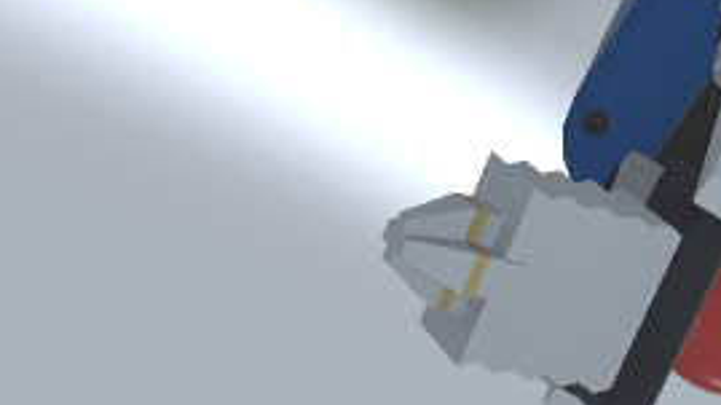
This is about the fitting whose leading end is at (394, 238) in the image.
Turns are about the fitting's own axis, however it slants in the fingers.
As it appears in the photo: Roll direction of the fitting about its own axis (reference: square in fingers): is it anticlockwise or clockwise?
Anticlockwise

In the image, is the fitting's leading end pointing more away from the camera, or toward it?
Toward

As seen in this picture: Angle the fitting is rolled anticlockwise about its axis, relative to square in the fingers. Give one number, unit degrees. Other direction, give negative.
22

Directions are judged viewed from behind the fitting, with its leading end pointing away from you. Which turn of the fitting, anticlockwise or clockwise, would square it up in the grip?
Anticlockwise

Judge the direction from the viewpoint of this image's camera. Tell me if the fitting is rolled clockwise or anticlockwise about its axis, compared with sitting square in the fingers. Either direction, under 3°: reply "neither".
Anticlockwise
